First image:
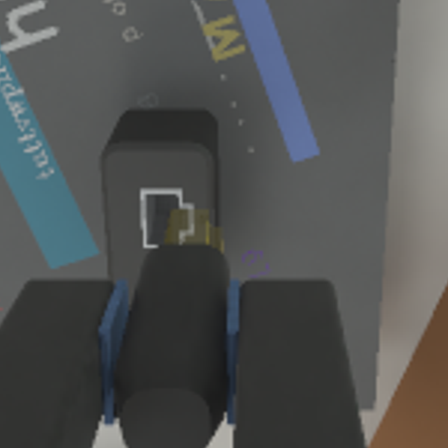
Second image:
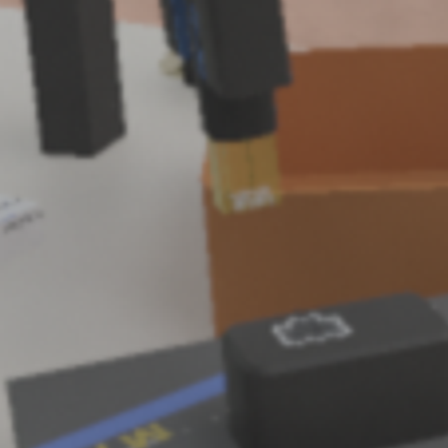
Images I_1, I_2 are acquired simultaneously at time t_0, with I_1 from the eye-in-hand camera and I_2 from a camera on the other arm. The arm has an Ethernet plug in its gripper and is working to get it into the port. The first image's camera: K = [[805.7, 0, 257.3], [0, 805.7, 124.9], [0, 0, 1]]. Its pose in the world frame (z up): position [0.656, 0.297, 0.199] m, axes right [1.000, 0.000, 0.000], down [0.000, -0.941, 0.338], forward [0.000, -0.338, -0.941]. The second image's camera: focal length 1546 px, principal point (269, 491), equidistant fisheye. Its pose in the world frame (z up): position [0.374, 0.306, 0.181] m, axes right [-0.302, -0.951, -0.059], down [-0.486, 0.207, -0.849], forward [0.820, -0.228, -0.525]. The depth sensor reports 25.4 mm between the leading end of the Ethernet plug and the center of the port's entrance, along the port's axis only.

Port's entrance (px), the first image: (162, 219)
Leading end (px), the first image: (191, 239)
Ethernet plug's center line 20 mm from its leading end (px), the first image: (183, 297)
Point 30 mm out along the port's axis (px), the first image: (143, 297)
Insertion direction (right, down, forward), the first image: [0.00, -0.34, 0.94]
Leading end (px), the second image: (248, 204)
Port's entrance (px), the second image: (311, 330)
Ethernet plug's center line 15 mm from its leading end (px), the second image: (239, 131)
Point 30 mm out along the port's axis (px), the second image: (304, 188)
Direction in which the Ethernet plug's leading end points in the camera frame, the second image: [0.10, 0.85, 0.52]
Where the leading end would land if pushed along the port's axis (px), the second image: (256, 322)
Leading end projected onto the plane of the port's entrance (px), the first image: (200, 180)

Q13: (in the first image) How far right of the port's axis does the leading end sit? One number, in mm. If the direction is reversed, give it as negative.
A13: 6

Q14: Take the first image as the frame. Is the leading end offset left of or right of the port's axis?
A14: Right

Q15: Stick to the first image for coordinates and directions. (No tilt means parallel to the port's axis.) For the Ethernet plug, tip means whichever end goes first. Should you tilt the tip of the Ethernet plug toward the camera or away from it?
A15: toward

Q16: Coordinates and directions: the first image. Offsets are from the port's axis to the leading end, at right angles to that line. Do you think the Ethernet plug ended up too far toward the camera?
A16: Yes
